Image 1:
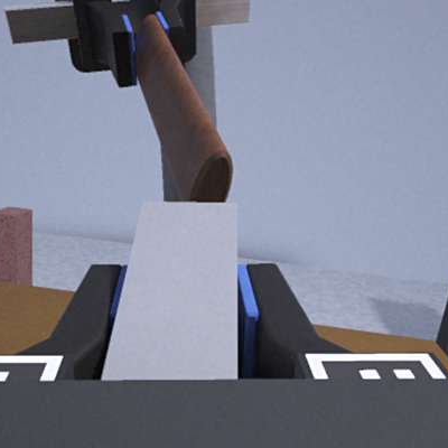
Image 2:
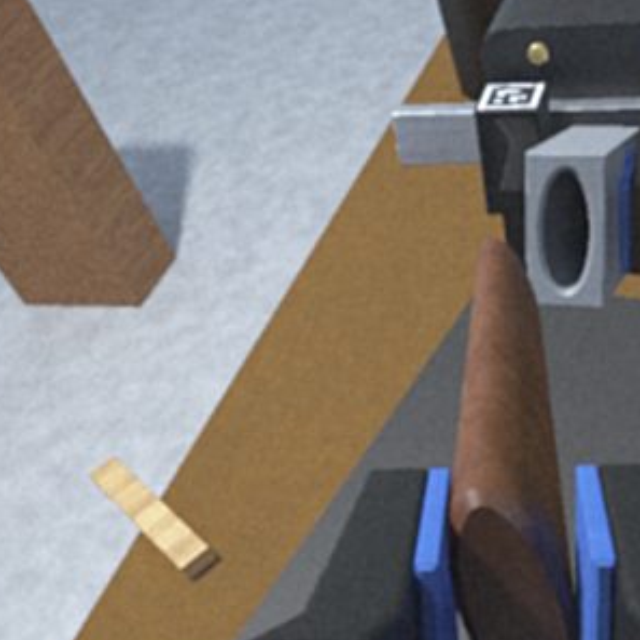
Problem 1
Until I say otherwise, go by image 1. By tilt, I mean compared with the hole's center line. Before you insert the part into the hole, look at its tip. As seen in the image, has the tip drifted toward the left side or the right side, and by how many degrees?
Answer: The right side, 16 degrees
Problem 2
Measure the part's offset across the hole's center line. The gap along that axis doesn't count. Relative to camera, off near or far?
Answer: Far
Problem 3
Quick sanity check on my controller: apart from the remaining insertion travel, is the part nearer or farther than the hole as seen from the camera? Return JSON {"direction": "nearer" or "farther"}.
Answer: {"direction": "farther"}
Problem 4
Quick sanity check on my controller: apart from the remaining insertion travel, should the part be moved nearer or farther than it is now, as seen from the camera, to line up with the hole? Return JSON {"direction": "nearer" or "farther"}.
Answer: {"direction": "nearer"}
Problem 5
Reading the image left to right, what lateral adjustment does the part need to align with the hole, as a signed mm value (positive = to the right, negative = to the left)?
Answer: -3.1 mm
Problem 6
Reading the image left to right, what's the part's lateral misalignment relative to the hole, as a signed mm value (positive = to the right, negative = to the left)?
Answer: +3.1 mm
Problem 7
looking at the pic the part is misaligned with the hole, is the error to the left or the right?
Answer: to the right
